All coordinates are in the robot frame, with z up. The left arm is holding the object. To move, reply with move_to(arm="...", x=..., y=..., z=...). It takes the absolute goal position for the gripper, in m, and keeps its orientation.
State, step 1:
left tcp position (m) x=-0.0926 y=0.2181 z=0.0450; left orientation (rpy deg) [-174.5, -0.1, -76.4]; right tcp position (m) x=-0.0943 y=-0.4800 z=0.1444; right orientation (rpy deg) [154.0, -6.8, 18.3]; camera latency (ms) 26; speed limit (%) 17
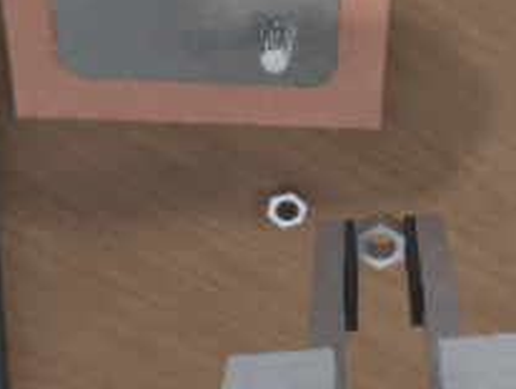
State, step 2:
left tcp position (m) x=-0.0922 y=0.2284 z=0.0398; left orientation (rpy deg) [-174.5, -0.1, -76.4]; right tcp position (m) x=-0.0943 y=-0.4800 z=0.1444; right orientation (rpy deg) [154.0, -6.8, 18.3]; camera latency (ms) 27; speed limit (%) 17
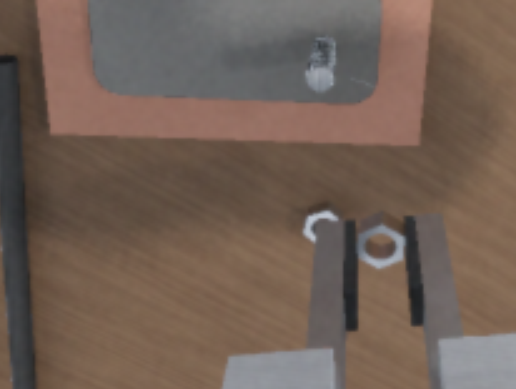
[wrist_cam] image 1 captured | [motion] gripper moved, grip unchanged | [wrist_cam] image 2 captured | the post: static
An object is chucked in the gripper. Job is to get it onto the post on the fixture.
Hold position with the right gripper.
move_to(arm="right", x=-0.0943, y=-0.4800, z=0.1444)
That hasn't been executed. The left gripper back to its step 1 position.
move_to(arm="left", x=-0.0926, y=0.2181, z=0.0450)
